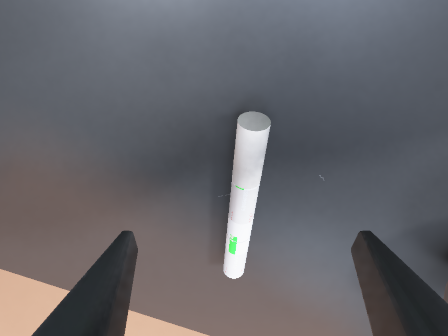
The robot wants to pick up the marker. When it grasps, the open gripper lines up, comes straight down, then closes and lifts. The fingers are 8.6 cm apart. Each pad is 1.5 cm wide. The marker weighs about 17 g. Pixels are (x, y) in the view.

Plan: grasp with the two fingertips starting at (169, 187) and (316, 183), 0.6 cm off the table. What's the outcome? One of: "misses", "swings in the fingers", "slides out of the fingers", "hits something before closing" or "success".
success
